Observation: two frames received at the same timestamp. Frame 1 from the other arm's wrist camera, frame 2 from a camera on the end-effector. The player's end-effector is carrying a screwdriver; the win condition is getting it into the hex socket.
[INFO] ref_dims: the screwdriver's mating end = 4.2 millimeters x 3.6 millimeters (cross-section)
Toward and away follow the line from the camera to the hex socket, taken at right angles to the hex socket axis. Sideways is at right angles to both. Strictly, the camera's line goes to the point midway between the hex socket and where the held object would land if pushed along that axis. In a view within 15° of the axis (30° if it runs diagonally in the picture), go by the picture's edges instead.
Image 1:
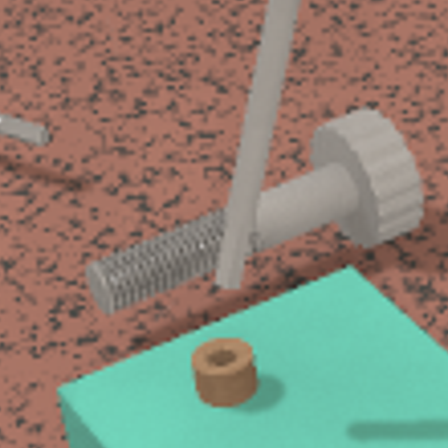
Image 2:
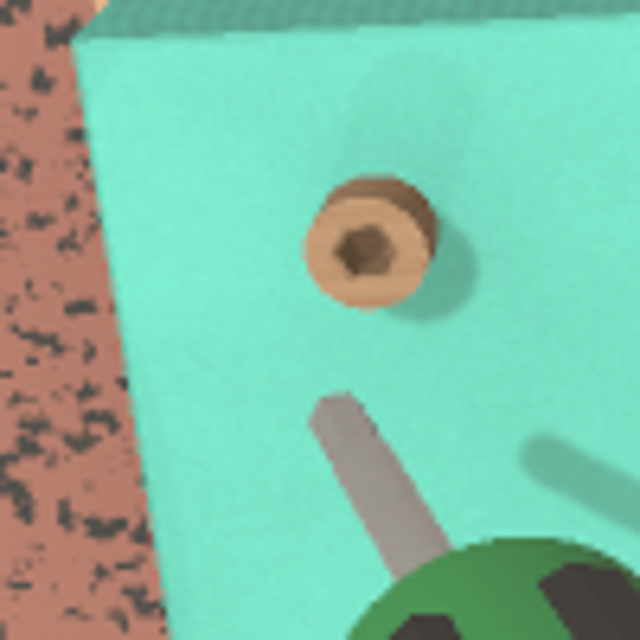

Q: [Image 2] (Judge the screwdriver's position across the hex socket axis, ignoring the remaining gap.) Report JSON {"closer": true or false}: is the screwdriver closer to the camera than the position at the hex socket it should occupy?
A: {"closer": false}
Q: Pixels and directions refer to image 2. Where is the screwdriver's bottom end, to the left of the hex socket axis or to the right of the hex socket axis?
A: right
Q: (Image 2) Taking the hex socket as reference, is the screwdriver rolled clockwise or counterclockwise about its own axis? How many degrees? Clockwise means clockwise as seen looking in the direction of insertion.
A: Hard to tell from this view: probably between 17° clockwise and 13° counterclockwise. A closer look or another angle would help.
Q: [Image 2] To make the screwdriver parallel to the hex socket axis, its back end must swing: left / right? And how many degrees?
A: 17° left
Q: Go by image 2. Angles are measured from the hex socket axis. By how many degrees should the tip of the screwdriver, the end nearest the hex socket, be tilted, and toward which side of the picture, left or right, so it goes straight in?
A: 17° to the right
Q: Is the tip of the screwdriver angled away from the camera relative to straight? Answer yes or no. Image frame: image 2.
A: yes
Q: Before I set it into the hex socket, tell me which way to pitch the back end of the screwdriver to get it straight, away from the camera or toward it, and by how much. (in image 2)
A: Away from the camera by 11°
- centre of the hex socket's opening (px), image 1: [222, 355]
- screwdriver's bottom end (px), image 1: [227, 284]
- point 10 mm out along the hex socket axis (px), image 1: [212, 300]
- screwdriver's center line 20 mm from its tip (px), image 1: [253, 152]
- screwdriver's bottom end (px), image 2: [336, 416]
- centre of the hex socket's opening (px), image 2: [366, 254]
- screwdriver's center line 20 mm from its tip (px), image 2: [393, 512]
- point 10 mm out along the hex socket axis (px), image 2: [343, 298]
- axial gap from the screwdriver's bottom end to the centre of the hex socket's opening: 16.7 mm
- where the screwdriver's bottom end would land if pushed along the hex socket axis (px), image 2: [373, 335]
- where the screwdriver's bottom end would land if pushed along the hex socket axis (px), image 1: [242, 379]
